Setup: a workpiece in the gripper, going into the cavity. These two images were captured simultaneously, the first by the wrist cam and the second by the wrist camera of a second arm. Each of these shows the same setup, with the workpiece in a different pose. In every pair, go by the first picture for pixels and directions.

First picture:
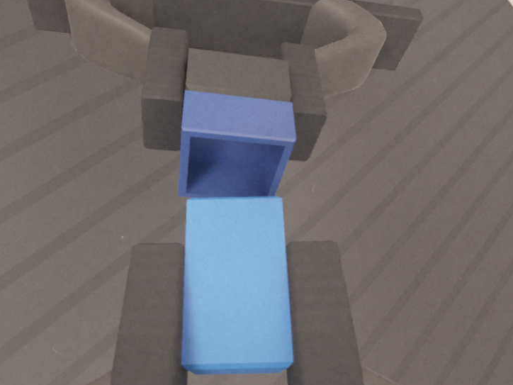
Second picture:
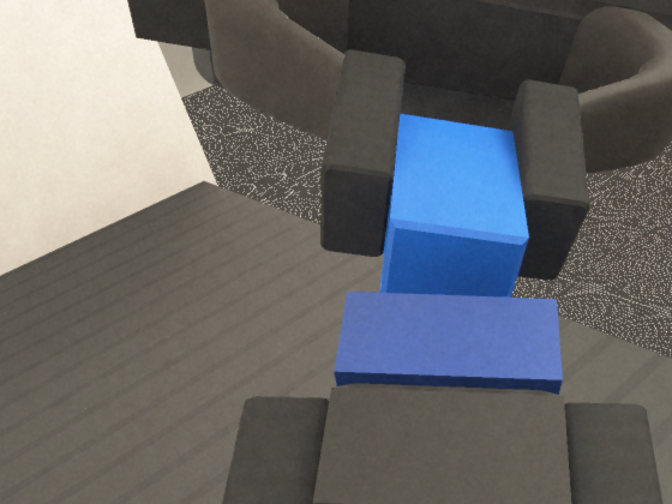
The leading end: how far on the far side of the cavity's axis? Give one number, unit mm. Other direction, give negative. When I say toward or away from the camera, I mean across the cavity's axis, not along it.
0.0
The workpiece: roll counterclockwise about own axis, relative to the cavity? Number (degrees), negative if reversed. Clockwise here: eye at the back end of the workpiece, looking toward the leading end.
8
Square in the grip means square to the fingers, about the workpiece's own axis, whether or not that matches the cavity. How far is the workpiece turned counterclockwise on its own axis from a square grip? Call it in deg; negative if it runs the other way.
0
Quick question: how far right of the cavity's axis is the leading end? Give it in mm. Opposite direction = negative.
0.6

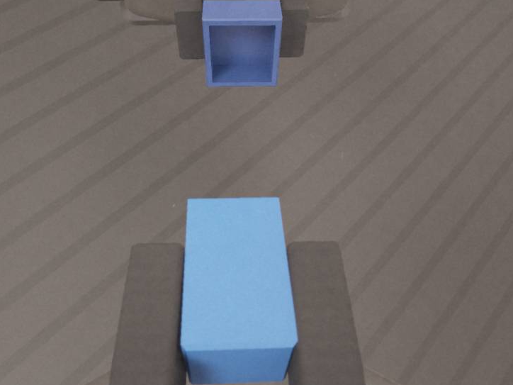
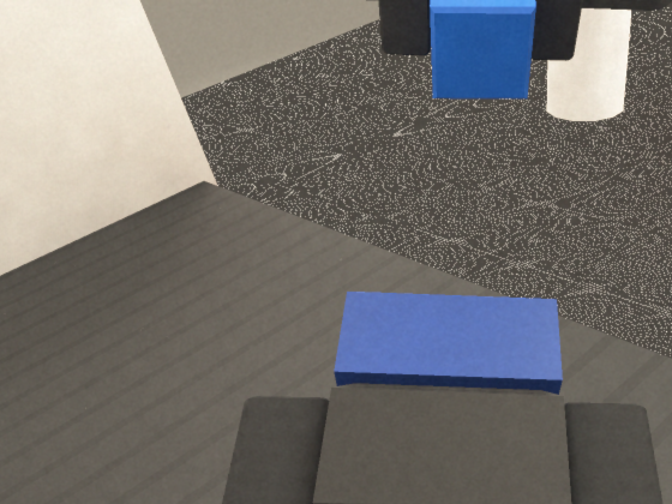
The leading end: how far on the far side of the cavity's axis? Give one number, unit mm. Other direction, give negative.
-1.4
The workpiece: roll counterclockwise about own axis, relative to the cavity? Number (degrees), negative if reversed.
-1
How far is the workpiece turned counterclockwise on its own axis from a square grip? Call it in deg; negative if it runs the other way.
-1
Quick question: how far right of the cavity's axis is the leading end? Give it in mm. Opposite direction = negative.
-3.1

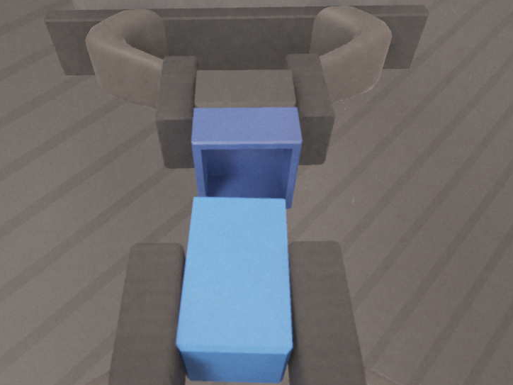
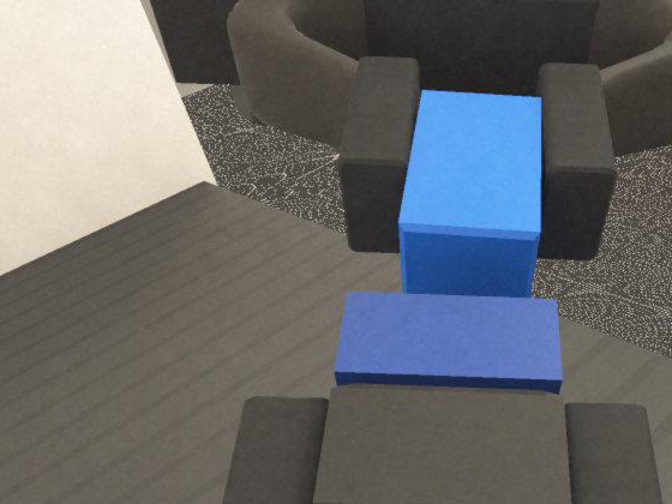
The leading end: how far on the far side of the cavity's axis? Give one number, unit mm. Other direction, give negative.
-0.5
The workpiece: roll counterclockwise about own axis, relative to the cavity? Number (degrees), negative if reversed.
0
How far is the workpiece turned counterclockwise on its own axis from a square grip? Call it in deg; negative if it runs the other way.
0
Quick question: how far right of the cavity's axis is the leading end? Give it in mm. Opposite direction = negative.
-1.7

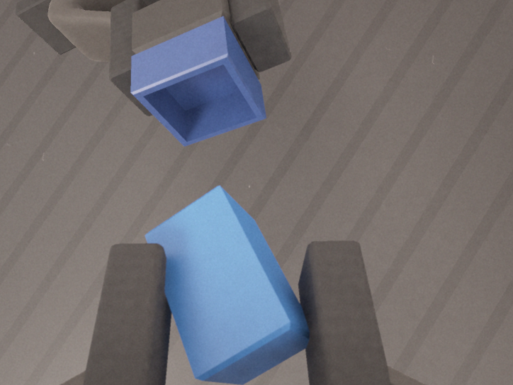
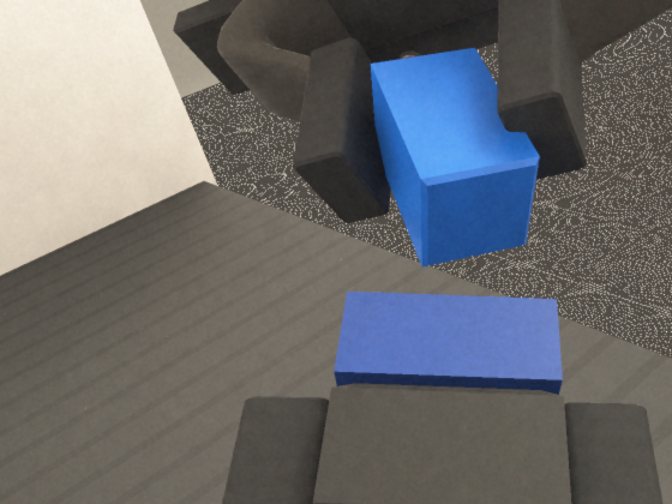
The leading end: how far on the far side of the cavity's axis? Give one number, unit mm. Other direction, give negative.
3.8
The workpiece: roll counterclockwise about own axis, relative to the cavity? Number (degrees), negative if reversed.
0
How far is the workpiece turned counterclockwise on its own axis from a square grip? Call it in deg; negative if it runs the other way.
26
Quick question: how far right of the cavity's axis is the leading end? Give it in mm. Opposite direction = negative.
-2.0

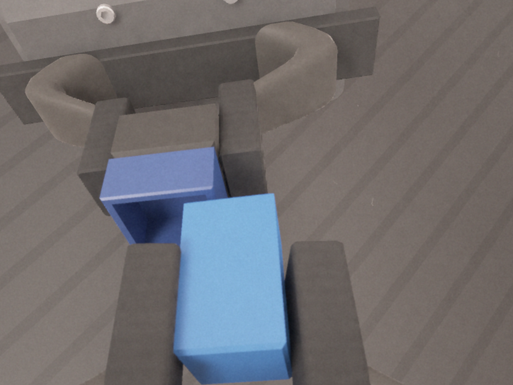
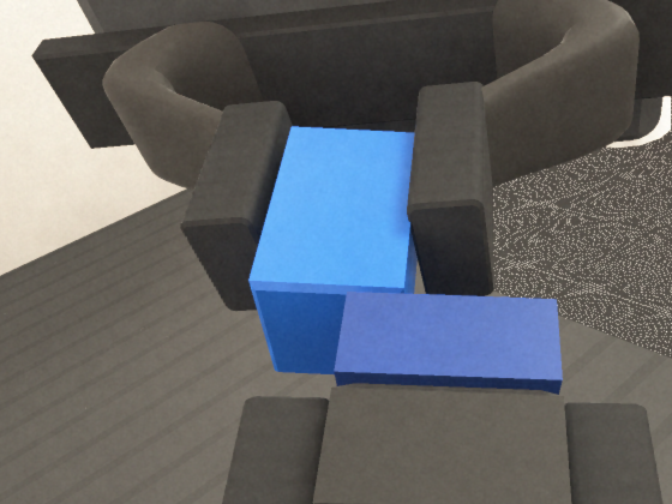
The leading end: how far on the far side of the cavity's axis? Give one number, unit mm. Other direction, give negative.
-4.5
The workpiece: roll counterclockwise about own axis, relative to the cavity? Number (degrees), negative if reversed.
1
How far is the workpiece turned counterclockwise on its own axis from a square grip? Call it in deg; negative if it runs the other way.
9
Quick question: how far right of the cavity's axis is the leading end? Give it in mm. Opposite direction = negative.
13.5
